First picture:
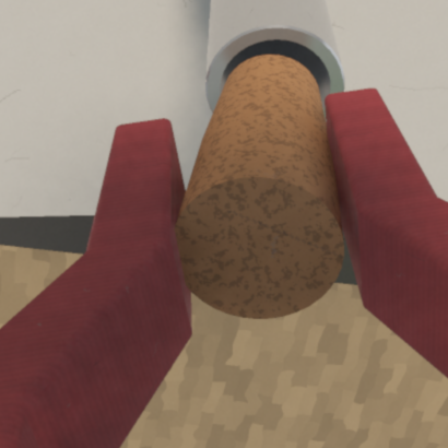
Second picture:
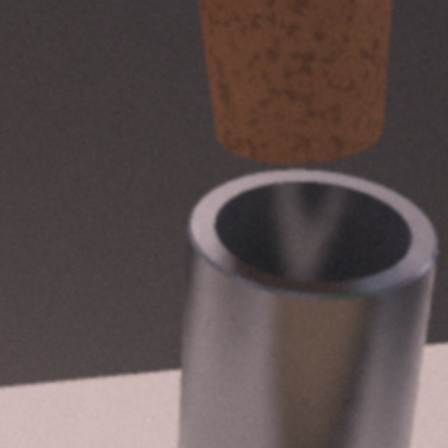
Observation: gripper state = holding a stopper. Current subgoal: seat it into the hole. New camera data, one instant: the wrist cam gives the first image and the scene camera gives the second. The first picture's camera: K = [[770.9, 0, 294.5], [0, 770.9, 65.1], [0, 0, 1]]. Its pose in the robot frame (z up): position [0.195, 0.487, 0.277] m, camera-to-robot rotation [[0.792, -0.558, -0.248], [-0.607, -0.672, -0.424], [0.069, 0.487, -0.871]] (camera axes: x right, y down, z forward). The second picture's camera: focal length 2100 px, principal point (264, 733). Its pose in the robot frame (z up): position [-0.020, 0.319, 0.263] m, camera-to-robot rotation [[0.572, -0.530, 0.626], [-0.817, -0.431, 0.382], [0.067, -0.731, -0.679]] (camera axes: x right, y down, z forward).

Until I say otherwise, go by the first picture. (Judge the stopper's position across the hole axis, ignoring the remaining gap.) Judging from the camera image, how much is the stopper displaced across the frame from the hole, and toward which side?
1.0 mm toward the left
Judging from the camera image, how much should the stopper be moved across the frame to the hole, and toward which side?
1.0 mm toward the right
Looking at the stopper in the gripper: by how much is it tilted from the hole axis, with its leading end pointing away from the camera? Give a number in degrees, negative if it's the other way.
6.0
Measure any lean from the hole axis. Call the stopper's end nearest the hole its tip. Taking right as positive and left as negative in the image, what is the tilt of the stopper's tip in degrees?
4.2°
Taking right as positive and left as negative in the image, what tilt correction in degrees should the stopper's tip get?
-4.2°
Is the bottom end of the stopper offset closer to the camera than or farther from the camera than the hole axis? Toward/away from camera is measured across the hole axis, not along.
Closer
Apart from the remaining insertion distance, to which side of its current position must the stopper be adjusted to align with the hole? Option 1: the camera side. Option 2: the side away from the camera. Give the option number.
2
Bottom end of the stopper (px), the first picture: (271, 99)
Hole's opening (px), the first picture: (275, 88)
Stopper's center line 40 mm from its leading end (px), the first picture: (259, 233)
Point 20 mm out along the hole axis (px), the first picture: (281, 149)
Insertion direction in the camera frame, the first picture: [-0.07, -0.49, 0.87]
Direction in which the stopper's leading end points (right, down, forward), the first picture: [0.01, -0.40, 0.92]
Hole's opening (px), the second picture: (313, 229)
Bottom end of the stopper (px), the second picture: (299, 129)
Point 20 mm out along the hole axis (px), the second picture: (329, 52)
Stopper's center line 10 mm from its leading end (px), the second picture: (296, 34)
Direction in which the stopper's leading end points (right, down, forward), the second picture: [0.04, 0.78, 0.63]
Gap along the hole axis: 0.99 cm
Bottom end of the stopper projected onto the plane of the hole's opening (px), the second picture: (292, 213)
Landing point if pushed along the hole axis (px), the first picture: (269, 72)
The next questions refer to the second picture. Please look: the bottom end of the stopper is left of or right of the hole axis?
Left
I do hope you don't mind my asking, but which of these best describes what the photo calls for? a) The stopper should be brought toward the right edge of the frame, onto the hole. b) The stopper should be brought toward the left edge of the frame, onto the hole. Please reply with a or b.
a
